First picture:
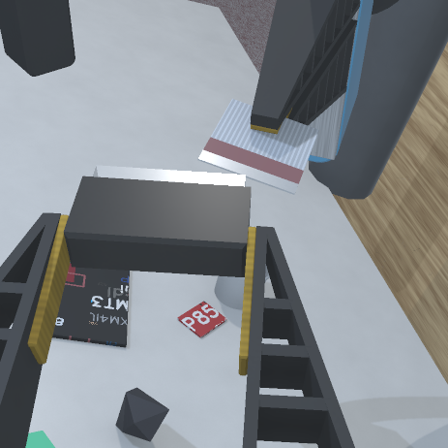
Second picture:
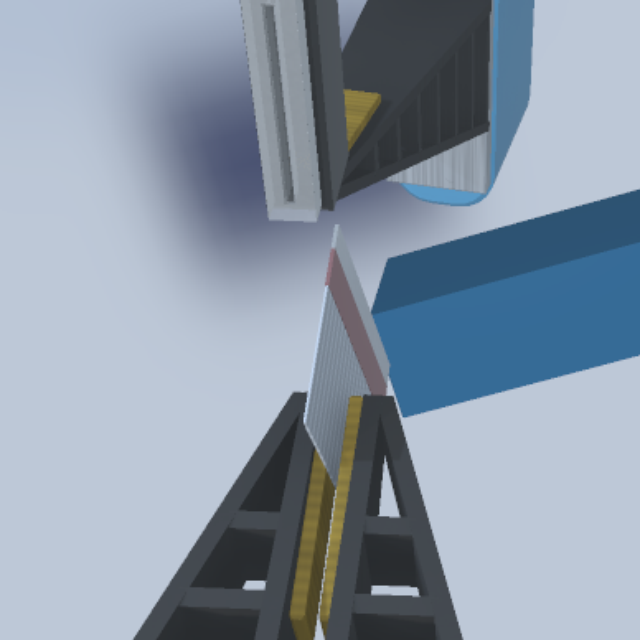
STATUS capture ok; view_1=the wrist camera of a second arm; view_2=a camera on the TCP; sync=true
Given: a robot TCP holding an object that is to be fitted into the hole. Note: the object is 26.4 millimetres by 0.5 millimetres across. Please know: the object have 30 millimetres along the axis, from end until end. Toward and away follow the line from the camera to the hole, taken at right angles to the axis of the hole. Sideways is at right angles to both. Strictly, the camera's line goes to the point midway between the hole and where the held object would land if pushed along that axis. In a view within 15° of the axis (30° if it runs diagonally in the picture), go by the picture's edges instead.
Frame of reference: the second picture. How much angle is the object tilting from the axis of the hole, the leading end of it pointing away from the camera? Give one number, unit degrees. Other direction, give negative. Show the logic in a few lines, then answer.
If it were straight, the object would be seen about 35° from end-on
It's seen about 48° from end-on
Its back end leans 48 - 35 = 13° farther from the camera, so its leading end points closer to the camera
Answer: -13

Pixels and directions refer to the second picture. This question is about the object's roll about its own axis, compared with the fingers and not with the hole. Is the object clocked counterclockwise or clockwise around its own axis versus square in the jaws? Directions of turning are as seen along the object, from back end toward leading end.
counterclockwise

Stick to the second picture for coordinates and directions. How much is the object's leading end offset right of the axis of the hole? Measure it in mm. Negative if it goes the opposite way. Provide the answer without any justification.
16.9

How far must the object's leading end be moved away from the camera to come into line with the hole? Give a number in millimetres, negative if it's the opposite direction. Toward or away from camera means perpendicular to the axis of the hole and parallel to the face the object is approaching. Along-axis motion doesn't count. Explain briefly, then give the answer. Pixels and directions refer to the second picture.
The second picture: leading end at (364, 299), hole at (280, 110)
The first picture: leading end at (246, 176), hole at (171, 182)
Let g be the gap along the axis, d the offset away from the second picture's camera, and s the offset to the right in the second picture
s ≈ 16.9 mm
In the second picture it looks 17.2 mm out along the axis: 0.47 g + 0.88 d - 0.1 s = 17.2
In the first picture it looks 18.2 mm across the axis (right is positive): 0.86 d + 0.5 s = 18.2
Solving: g = 19.0 mm, d = 11.3 mm
Answer: -11.3

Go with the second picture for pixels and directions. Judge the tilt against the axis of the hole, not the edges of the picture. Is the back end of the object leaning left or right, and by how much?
Right, 4°

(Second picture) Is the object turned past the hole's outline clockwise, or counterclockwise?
counterclockwise
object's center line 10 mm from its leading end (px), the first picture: (256, 154)
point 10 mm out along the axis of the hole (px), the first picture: (177, 155)
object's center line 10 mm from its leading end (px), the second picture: (356, 359)
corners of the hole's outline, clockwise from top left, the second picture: (264, 7), (272, 7), (294, 202), (286, 202)
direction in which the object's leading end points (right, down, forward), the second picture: [0.02, -0.84, 0.54]
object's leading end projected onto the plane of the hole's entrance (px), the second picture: (380, 222)
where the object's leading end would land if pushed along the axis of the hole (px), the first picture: (241, 228)
